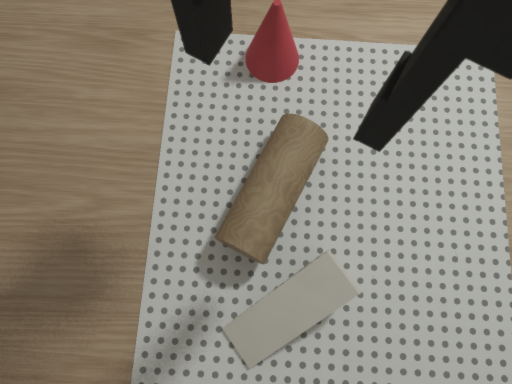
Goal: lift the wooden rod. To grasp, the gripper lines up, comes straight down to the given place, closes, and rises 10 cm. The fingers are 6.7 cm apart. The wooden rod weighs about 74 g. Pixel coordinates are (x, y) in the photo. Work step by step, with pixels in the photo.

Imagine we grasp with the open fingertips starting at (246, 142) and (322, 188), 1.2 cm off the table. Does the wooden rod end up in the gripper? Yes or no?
Way in: clear.
The fingers overlap it by 2.8 cm from their tips.
Width at the pads: 4.0 cm
Once gripped, the pads press on it about 5° from head-on.
Weight: about 74 g
Center of mass: (272, 187), 2.1 cm horizontally from the middle of where it's gripped
The pads can hold that.
Answer: Yes
